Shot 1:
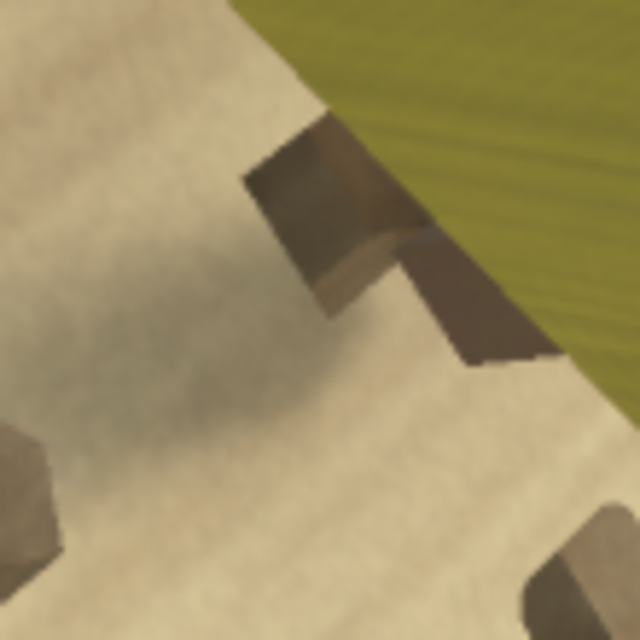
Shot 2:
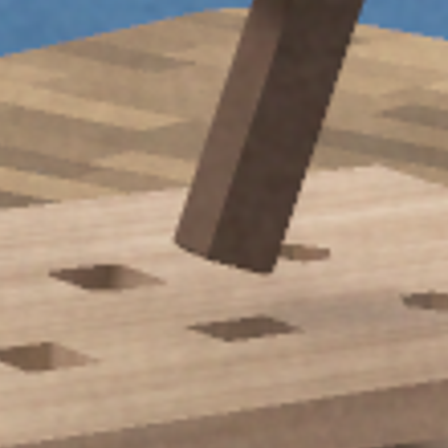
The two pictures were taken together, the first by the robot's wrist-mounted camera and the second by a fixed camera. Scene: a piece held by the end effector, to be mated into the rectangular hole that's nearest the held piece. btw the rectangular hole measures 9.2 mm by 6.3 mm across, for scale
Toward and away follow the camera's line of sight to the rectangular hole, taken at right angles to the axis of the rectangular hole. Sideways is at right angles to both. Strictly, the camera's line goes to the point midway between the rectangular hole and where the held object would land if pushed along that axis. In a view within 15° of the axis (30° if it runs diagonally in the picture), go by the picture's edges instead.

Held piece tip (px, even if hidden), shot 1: x=499, y=255
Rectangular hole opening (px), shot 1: x=354, y=195
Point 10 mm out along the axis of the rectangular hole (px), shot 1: x=532, y=143
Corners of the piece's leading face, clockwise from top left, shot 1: x=400, y=256, x=536, y=161, x=594, y=255, x=462, y=351
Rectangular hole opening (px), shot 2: x=245, y=328
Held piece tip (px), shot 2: x=221, y=261
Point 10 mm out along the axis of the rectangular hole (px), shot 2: x=248, y=222
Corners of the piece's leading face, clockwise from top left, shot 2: x=178, y=246, x=236, y=262, x=264, y=275, x=206, y=259
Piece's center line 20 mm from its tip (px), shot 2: x=290, y=54
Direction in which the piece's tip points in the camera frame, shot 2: [-0.34, 0.93, 0.14]
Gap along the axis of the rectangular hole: 5 mm
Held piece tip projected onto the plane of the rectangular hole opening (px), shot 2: x=219, y=319
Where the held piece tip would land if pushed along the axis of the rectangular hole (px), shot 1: x=404, y=281
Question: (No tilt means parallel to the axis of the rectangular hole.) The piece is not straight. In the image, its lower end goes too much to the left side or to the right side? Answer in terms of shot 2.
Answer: left
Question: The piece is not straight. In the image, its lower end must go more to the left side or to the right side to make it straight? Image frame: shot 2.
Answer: right
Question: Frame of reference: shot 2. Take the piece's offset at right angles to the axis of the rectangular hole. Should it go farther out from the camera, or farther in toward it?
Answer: Farther in toward the camera, 3 mm.
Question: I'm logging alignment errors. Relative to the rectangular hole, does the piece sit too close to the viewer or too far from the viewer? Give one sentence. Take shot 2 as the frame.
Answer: It sits too far from the viewer.
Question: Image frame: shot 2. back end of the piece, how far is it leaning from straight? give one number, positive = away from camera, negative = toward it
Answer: +9°
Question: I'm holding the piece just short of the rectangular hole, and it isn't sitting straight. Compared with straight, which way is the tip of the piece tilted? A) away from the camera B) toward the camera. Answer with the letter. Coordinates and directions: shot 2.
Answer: B
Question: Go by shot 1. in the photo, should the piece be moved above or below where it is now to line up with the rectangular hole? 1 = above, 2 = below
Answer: 1
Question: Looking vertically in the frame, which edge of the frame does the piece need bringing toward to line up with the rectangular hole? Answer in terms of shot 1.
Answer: The top edge
